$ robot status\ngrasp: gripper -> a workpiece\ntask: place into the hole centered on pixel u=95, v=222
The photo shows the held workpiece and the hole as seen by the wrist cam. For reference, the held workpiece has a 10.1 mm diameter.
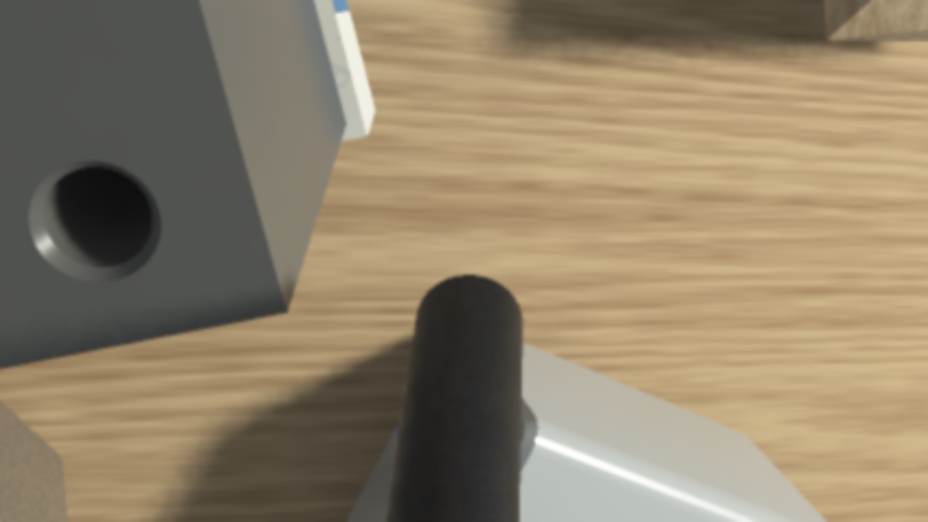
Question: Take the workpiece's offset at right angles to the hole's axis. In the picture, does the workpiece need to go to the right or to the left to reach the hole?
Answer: It needs to go to the left.

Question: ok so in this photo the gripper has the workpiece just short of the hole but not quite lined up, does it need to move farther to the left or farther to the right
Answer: farther to the left
